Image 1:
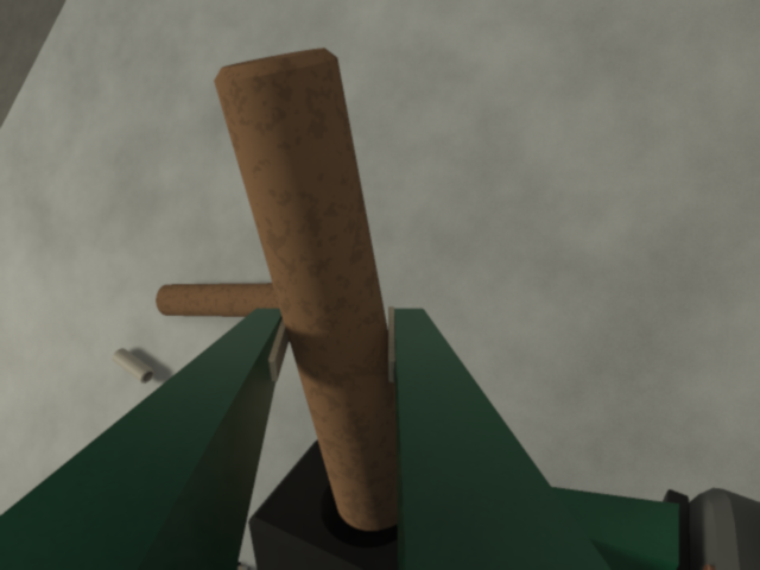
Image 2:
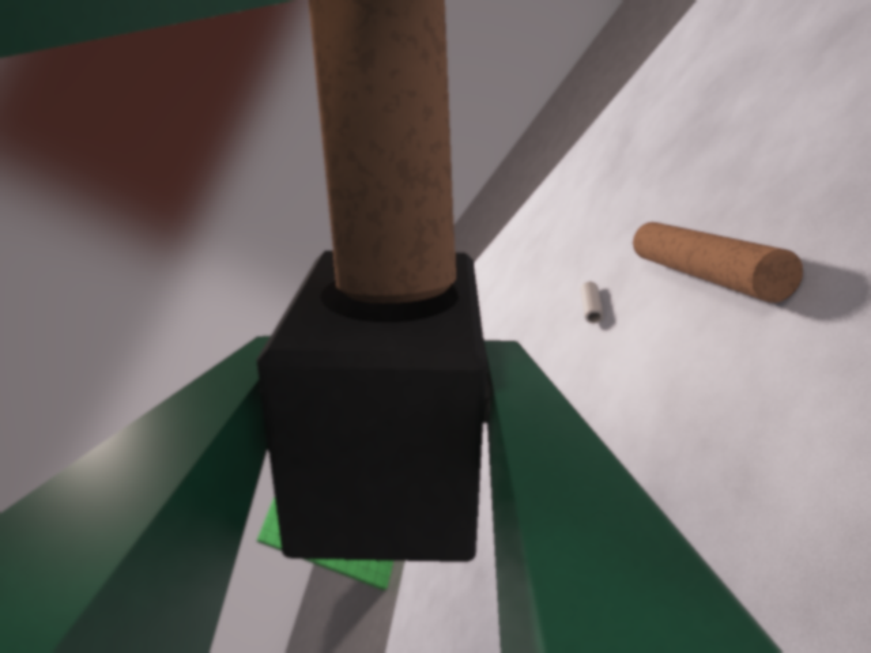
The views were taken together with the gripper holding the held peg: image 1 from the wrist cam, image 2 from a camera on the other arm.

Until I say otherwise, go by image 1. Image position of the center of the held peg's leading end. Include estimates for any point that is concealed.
(378, 499)

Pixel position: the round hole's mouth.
(368, 504)

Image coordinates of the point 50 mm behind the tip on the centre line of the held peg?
(342, 348)

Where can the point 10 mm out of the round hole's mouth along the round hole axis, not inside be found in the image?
(367, 478)

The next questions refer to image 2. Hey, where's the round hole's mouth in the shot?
(390, 293)

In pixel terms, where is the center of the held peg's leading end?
(397, 290)

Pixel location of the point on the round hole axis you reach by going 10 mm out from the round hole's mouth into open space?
(389, 243)

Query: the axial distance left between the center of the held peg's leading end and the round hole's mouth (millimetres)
2 mm

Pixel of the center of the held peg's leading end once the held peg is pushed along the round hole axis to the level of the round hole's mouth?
(397, 297)

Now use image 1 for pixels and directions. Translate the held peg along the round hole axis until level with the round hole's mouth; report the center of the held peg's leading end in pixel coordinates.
(378, 503)

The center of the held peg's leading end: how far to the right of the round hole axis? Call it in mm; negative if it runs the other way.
3

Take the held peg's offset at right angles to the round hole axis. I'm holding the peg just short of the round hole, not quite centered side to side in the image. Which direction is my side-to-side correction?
Leftward.

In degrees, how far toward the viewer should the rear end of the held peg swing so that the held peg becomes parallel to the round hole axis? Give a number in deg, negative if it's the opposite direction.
1

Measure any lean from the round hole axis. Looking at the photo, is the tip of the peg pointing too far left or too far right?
It's pointing too far right.

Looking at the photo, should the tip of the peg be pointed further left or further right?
It should be pointed further left.

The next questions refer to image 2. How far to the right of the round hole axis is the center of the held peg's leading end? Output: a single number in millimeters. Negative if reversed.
1

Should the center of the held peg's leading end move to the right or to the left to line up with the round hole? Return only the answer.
left

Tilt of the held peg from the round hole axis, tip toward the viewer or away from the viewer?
toward

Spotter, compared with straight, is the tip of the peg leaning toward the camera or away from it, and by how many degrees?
Toward the camera, 9°
